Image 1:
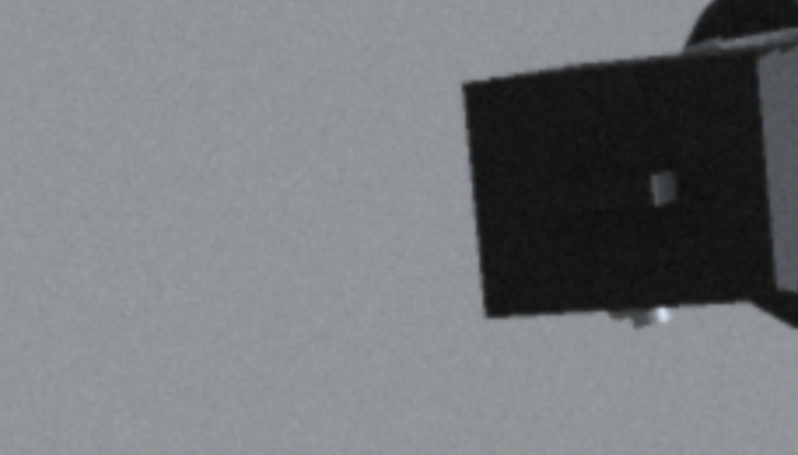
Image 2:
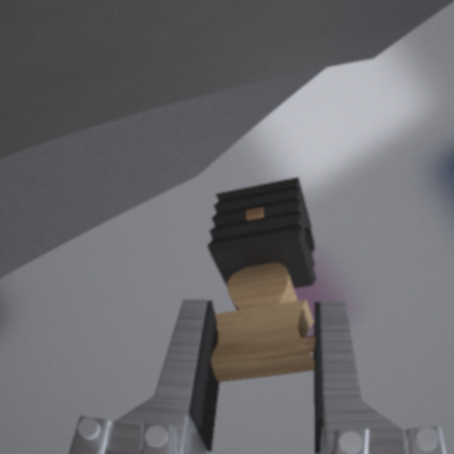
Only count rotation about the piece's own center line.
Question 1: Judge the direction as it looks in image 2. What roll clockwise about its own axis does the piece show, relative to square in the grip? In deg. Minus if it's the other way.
-12
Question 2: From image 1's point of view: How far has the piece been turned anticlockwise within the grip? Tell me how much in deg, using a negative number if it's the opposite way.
-12
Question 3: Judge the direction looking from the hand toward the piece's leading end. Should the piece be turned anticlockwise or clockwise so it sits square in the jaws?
clockwise
